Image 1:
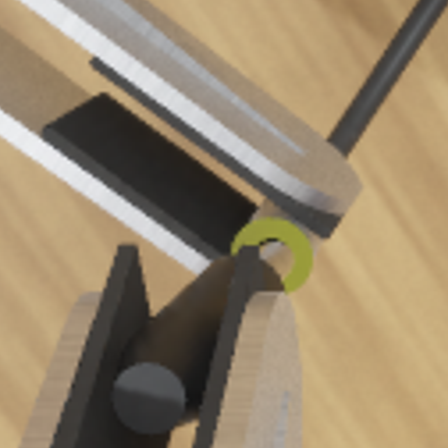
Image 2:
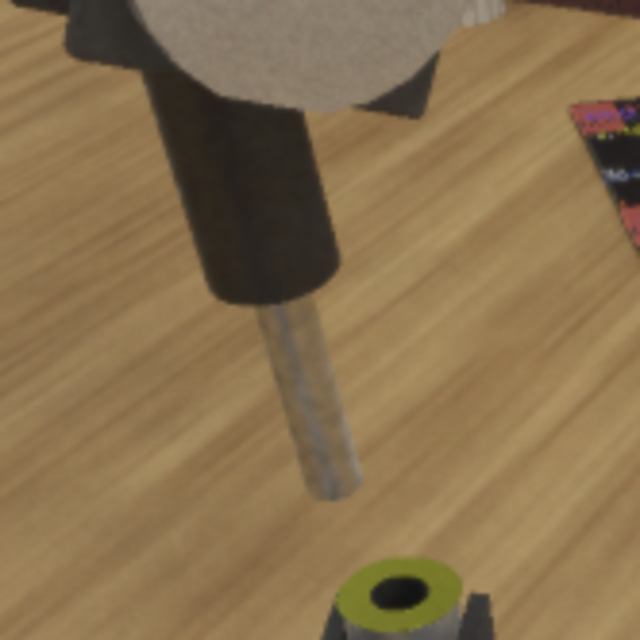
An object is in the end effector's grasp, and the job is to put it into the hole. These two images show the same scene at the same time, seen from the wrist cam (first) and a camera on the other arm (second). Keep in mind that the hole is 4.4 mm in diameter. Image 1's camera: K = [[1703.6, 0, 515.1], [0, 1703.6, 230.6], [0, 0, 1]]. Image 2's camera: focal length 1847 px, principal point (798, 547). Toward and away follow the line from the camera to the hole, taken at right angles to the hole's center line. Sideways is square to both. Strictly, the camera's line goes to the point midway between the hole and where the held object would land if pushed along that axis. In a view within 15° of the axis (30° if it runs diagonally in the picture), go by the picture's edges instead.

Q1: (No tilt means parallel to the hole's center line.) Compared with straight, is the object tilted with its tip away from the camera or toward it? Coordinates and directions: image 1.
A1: It's tilted with its tip away from the camera.
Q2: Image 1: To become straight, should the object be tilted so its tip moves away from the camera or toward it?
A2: It should be tilted so its tip moves toward the camera.
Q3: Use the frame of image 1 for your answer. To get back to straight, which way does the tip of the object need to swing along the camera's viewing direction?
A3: Toward the camera
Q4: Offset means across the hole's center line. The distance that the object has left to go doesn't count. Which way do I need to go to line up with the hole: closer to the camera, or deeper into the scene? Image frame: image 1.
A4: Deeper into the scene.
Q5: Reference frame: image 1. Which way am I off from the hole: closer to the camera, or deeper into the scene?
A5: Closer to the camera.
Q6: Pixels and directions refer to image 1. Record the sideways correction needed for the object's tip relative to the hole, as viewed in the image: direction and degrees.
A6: Left, 4°
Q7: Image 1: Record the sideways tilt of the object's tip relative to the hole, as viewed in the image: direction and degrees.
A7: Right, 4°
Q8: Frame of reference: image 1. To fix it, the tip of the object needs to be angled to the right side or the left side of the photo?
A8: It needs to be angled to the left side.
